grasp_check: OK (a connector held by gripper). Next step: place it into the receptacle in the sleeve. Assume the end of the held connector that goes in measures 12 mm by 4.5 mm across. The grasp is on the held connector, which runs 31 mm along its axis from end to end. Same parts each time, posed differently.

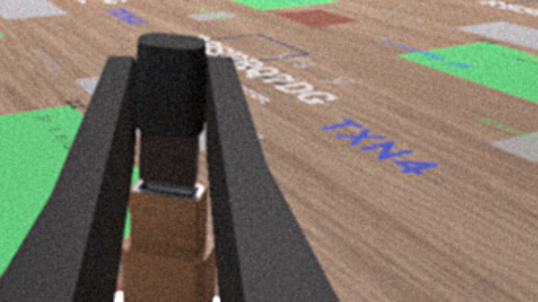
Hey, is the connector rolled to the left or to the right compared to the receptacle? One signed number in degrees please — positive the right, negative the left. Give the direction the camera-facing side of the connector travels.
7

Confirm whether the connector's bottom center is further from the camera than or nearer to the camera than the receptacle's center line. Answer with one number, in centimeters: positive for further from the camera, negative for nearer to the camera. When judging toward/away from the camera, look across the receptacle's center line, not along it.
0.00

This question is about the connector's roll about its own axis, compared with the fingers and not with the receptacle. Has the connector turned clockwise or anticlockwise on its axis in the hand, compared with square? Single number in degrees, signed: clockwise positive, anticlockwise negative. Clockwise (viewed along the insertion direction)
12

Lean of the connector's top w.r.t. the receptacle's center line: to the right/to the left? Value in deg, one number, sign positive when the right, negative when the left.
1

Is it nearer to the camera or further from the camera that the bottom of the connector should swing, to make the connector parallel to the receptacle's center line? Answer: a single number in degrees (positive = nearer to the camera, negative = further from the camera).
6
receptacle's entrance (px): (168, 188)

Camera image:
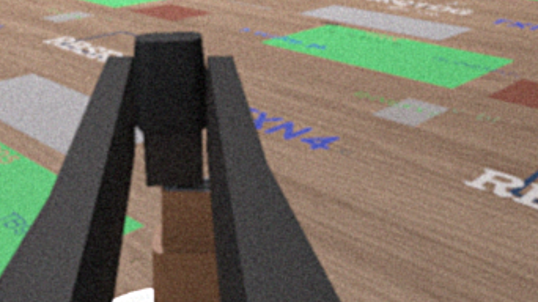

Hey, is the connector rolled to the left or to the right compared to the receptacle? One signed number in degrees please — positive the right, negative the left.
2

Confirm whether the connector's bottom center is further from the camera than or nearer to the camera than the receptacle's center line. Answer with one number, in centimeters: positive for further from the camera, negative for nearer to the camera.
0.02

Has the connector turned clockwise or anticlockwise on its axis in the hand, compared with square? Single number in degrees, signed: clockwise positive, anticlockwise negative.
0

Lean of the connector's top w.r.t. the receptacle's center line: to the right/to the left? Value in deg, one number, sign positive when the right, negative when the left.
-2

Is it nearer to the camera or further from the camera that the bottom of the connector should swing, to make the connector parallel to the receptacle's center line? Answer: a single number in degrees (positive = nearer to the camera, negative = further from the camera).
0
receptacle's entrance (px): (198, 183)

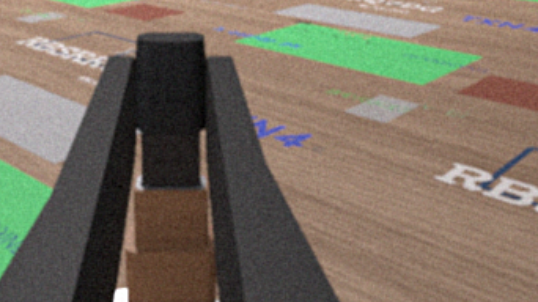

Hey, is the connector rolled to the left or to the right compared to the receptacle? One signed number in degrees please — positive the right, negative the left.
0

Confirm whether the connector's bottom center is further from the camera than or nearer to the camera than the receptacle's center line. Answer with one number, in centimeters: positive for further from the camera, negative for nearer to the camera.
0.00

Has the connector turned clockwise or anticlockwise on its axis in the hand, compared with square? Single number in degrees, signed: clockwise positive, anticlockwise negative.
0

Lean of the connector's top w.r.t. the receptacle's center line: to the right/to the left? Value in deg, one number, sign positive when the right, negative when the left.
0

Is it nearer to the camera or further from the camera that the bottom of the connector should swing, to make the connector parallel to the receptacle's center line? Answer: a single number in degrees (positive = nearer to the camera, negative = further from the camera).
0
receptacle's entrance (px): (171, 182)

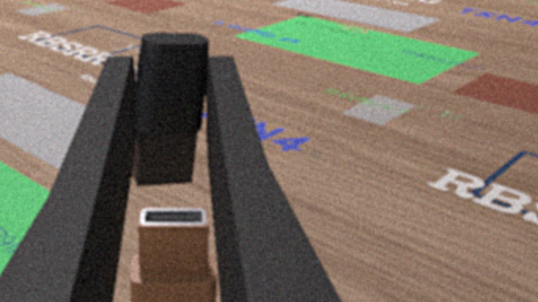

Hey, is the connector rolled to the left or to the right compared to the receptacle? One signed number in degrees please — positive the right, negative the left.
17

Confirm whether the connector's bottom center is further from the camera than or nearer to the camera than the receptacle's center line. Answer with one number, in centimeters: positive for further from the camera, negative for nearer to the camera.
-0.36

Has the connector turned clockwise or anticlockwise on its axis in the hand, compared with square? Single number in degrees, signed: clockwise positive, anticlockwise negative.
-17

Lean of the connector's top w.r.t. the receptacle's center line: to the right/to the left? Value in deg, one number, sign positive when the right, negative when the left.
5

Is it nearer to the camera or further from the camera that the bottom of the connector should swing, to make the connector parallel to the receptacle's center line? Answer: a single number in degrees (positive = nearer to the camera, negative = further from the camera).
0
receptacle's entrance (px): (173, 216)
